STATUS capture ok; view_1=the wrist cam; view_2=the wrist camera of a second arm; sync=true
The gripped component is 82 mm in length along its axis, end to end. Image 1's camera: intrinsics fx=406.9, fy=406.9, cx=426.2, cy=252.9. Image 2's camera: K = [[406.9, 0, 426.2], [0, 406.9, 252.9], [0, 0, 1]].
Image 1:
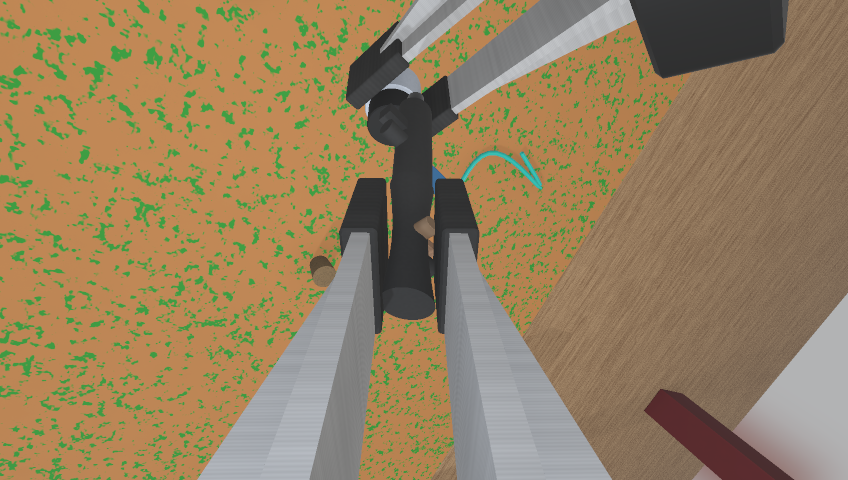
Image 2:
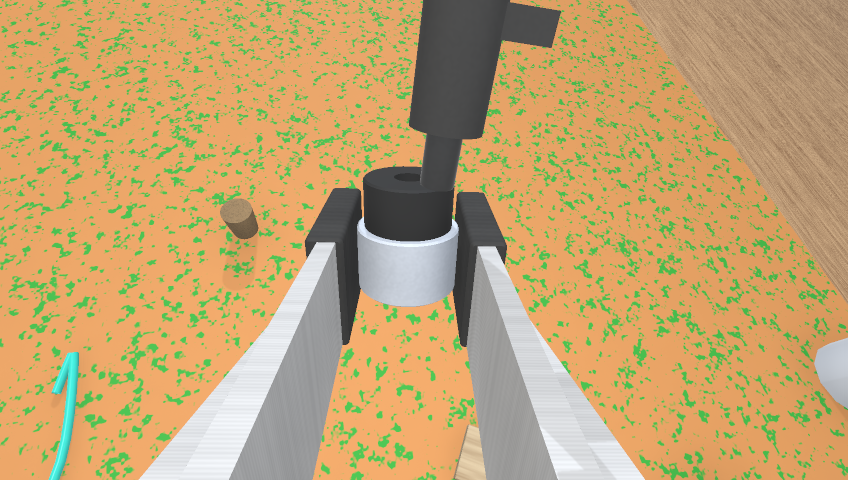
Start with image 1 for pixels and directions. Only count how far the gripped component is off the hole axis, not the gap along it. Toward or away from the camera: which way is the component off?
Toward the camera

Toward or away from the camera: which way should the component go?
Away from the camera

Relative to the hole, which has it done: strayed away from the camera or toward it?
toward

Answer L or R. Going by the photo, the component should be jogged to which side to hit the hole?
L

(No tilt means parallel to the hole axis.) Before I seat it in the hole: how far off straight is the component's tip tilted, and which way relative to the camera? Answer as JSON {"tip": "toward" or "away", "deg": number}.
{"tip": "away", "deg": 6}

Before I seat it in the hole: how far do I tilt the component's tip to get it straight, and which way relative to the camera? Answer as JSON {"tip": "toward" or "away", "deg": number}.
{"tip": "toward", "deg": 6}
